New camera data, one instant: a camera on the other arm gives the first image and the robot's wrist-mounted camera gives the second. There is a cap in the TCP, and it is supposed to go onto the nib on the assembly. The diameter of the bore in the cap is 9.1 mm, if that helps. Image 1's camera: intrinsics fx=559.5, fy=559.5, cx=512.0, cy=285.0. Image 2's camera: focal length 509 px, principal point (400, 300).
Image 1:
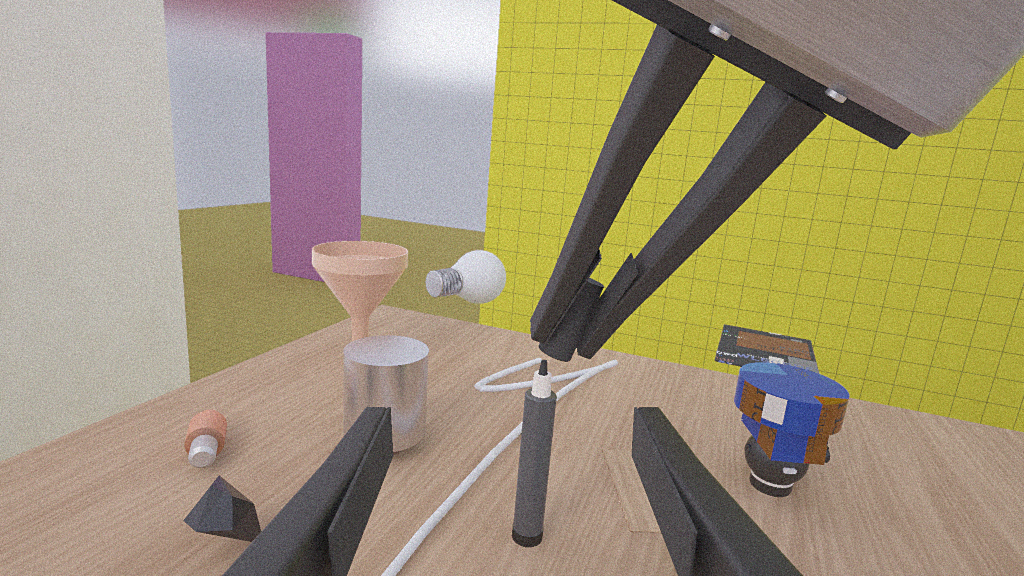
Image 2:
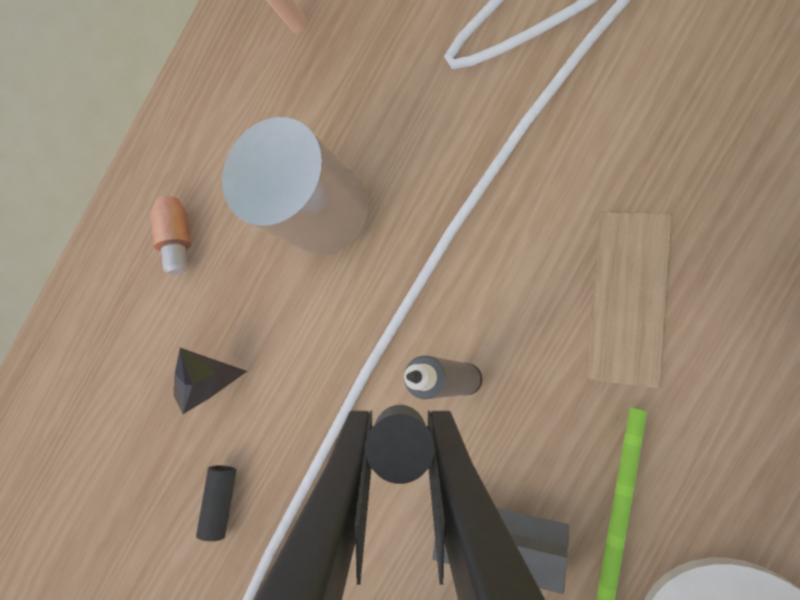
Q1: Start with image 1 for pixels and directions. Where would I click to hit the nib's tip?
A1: (544, 360)

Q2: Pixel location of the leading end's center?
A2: (554, 353)

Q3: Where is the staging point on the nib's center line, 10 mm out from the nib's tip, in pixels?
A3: (546, 335)

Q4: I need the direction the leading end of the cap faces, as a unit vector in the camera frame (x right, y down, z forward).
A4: [-0.38, 0.90, 0.20]

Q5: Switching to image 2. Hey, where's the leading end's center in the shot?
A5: (399, 430)

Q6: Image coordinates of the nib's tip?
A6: (410, 376)

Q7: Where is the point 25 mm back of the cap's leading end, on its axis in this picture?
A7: (399, 445)

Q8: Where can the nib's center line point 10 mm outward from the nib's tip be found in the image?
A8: (397, 376)

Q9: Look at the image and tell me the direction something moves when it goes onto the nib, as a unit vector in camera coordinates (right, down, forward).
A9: [0.31, 0.15, 0.94]

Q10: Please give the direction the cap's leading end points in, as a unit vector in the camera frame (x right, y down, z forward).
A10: [0.00, 0.14, 0.99]

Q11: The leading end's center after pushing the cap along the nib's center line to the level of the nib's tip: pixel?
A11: (409, 428)

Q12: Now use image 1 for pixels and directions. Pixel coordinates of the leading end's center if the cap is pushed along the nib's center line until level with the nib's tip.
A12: (552, 374)

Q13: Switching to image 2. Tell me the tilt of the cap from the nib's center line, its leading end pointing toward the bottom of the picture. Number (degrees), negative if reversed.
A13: -3

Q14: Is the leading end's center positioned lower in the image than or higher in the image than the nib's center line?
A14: lower

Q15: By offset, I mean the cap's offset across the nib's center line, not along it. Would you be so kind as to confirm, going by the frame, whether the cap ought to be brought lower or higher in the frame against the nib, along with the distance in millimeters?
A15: Higher, 13 mm

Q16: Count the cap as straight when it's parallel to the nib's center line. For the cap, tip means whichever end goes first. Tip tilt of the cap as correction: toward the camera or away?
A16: As correction, the tip should be tilted 18° toward the camera.
